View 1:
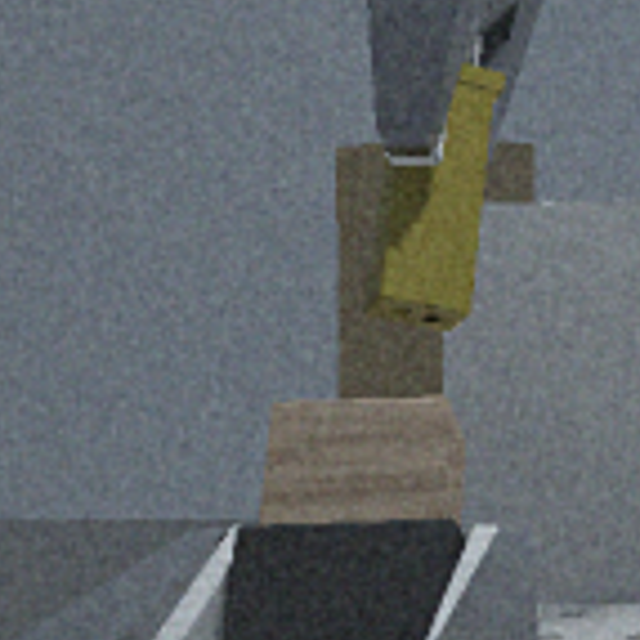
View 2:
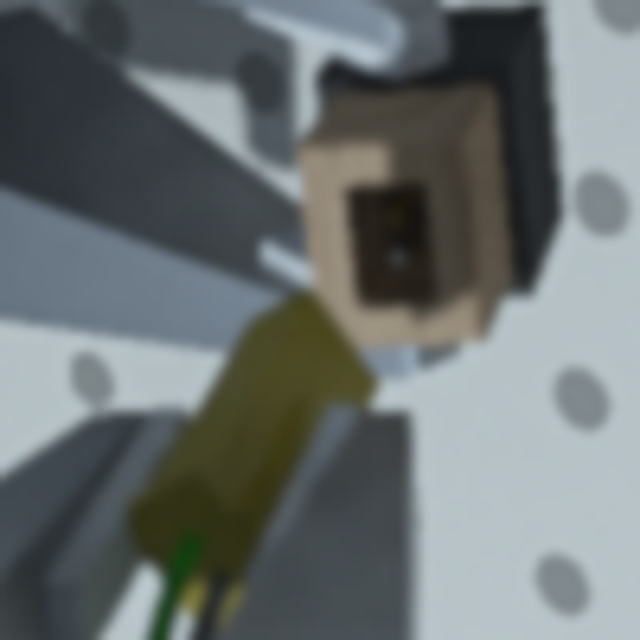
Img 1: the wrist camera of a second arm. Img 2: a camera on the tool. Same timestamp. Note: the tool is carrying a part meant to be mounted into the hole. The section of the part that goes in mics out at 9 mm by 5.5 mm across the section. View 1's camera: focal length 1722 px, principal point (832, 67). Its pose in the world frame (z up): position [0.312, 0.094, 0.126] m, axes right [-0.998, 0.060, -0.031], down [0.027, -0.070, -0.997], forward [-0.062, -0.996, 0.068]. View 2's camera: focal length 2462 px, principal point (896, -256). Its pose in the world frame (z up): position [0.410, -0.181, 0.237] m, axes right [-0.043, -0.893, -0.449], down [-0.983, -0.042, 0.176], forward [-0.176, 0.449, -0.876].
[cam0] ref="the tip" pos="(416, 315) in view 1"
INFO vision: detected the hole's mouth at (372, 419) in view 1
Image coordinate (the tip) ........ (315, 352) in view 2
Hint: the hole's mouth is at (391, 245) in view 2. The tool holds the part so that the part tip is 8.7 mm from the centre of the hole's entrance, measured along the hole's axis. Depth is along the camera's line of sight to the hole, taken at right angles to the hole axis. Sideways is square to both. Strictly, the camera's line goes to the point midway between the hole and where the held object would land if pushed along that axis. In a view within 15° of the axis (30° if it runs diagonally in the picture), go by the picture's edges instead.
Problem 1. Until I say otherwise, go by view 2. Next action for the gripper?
Tilt the part's tail end 2° closer to the camera, pivoting on its tip. Twist it 29° clockwise, as seen from its tail end. Shift the part 1.0 mm right and 5.5 mm closer to the camera. Then slide it straight in.

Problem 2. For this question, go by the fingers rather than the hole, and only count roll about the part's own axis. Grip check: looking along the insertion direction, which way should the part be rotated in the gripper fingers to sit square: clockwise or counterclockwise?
Clockwise

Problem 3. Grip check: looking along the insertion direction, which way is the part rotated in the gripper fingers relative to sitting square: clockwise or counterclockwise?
Counterclockwise
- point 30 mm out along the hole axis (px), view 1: (395, 136)
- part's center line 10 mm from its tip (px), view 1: (428, 219)
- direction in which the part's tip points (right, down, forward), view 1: [0.01, 0.87, -0.50]
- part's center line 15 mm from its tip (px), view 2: (258, 463)
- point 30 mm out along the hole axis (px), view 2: (285, 435)
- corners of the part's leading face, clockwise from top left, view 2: (244, 320), (310, 281), (385, 384), (320, 422)
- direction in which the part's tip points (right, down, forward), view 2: [0.01, -0.22, 0.97]
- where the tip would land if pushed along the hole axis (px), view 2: (344, 301)
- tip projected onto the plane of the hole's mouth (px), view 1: (410, 404)

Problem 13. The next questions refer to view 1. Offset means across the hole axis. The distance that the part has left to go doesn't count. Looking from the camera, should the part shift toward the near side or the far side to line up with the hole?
Far side

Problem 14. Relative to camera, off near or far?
Near
